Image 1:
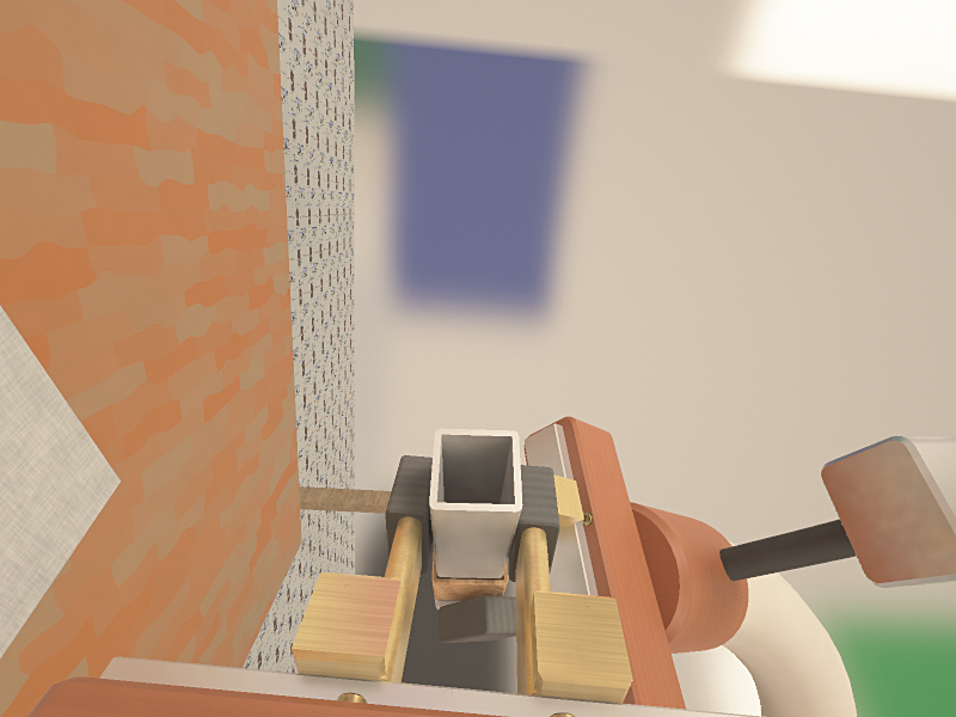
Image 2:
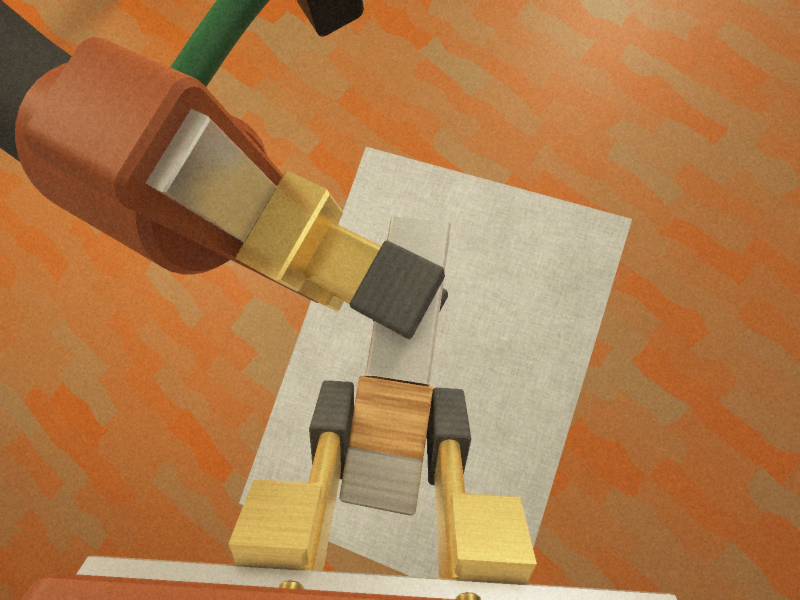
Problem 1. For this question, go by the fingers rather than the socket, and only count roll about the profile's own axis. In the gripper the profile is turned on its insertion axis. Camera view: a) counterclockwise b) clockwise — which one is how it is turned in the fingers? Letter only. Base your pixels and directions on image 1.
a
